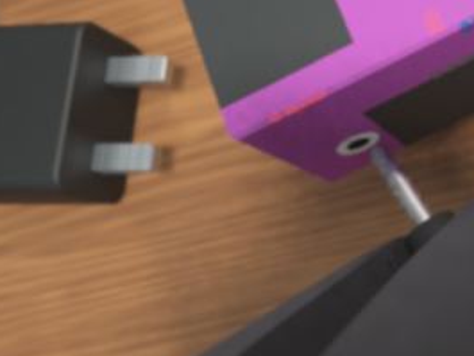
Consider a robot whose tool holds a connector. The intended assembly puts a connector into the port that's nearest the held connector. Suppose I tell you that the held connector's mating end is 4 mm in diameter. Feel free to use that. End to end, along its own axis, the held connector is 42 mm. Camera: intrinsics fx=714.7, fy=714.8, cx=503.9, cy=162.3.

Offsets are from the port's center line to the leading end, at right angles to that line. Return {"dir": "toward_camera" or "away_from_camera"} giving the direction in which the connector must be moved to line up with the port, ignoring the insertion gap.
{"dir": "toward_camera"}
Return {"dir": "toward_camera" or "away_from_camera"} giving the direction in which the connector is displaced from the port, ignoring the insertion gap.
{"dir": "away_from_camera"}
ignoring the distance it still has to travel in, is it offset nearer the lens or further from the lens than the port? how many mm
further from the lens, 2.6 mm
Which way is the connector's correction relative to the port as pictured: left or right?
Left
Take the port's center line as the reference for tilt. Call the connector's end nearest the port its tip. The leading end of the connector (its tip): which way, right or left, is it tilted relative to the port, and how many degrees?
Left, 10°
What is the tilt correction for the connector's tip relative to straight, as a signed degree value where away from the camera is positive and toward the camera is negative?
-6°
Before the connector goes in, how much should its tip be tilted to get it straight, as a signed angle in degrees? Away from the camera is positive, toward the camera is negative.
-6°
